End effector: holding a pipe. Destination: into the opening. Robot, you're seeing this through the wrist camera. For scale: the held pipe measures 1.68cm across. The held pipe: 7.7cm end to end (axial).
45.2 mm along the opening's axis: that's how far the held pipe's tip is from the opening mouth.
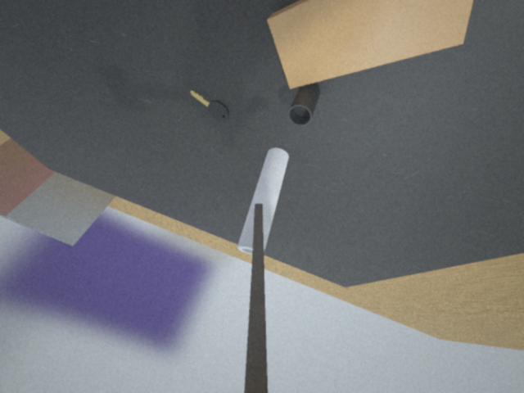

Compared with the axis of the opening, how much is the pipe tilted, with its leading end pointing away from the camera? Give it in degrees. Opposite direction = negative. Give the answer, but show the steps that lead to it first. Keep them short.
If it were straight, the pipe would be seen about 48° from end-on
It's seen about 52° from end-on
Its back end leans 52 - 48 = 4° farther from the camera, so its leading end points closer to the camera
Final answer: -4
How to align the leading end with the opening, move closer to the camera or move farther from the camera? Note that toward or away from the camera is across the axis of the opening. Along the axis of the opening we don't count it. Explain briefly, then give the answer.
Leading end at (278, 155), opening at (299, 115)
Gap along the axis ≈ 45.2 mm
Pushed straight in, it lands at (292, 120)
Its miss has a component of 6.3 px farther from the camera
Scale that way ≈ 0.97 px/mm
Offset = 6.3 / 0.97 = 6.5 mm
Final answer: Closer
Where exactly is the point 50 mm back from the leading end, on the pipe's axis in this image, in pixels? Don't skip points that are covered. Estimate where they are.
(261, 212)
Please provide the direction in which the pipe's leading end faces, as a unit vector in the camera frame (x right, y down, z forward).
[0.25, -0.86, 0.45]
